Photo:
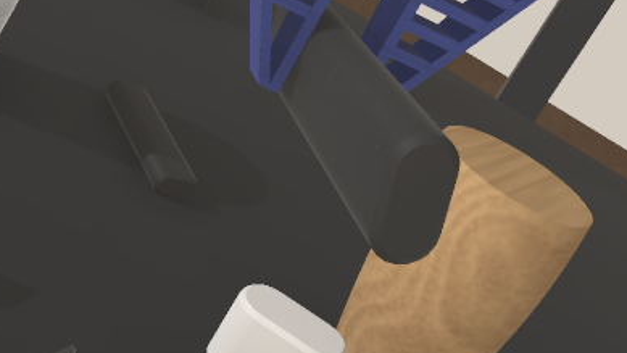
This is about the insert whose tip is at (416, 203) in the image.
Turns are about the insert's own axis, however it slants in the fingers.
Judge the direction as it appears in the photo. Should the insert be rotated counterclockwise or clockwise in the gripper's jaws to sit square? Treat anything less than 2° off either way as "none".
Clockwise

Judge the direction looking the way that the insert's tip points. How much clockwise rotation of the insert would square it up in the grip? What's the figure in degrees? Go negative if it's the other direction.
-15.0
